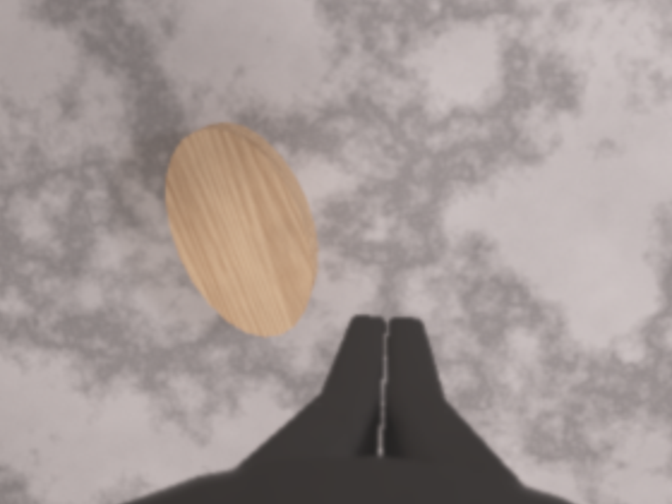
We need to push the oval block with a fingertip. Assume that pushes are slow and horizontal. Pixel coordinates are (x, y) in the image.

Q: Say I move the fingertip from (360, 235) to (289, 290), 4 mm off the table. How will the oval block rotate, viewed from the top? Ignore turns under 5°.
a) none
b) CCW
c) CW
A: c

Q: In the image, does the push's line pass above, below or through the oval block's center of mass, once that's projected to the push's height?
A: Below it

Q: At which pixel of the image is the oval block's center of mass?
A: (245, 227)
